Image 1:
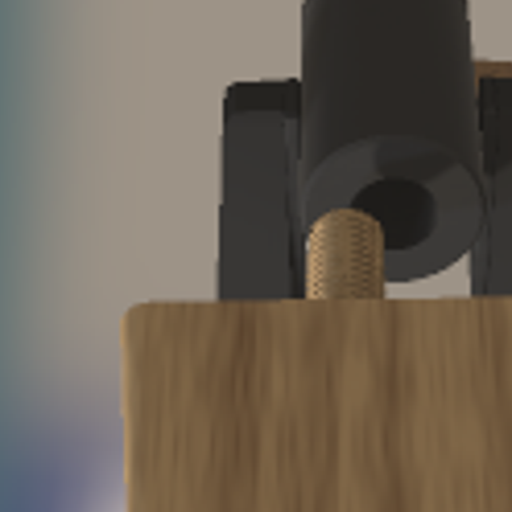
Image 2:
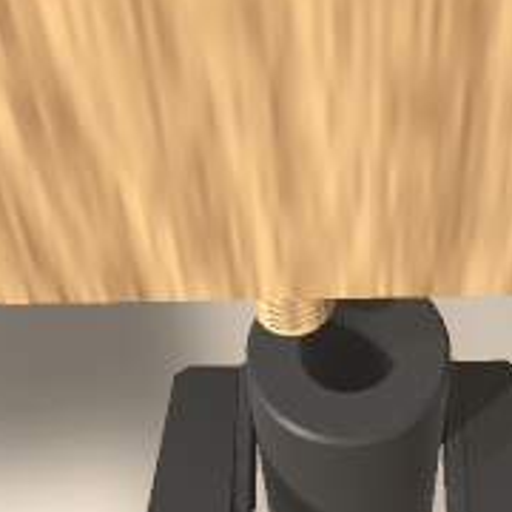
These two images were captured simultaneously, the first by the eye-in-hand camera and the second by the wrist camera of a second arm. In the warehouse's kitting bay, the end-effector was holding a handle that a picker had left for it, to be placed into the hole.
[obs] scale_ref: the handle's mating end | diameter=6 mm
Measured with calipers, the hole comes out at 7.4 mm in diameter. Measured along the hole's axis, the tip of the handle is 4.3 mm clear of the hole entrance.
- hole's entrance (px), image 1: [393, 215]
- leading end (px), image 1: [346, 237]
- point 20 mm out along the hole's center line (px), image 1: [400, 388]
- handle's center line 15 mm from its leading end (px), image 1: [347, 369]
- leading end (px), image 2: [293, 301]
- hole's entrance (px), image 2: [348, 347]
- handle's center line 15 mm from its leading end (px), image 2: [282, 171]
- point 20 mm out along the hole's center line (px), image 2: [345, 181]
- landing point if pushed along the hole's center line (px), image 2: [296, 332]
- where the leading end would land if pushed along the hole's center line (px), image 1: [345, 202]
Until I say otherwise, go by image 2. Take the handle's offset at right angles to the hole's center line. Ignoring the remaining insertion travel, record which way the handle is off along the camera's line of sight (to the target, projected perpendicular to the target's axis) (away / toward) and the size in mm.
Away, 1.5 mm
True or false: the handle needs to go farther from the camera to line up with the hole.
False
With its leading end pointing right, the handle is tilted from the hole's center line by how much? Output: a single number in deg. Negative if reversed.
0
